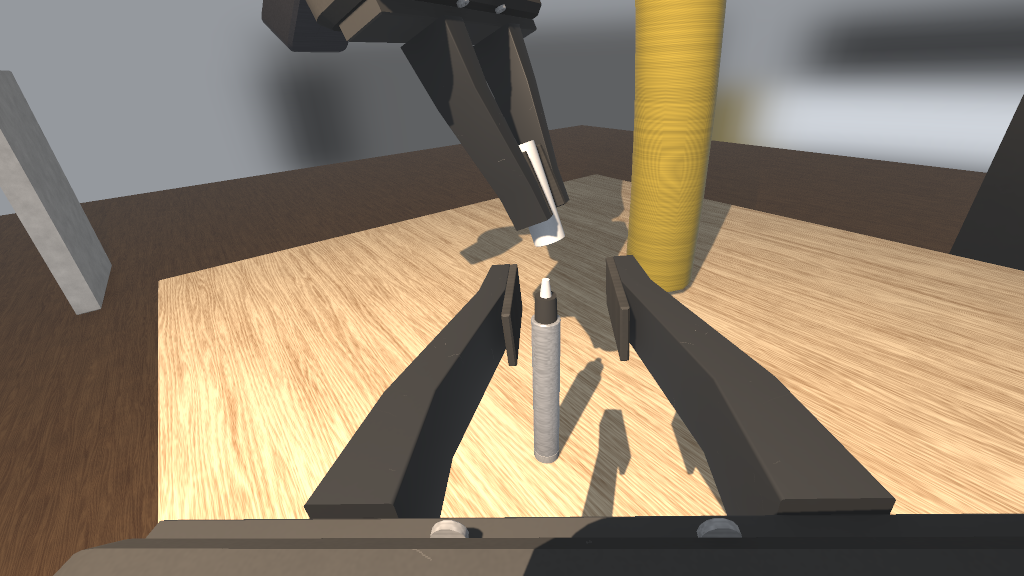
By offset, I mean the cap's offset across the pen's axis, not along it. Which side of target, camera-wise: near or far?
Near.

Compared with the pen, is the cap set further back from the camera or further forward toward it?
Further forward

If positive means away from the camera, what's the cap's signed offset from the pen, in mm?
-3.3 mm

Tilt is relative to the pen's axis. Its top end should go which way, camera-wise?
Toward the camera.

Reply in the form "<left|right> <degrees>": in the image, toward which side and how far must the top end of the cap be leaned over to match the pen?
right 18

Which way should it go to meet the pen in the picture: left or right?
Left
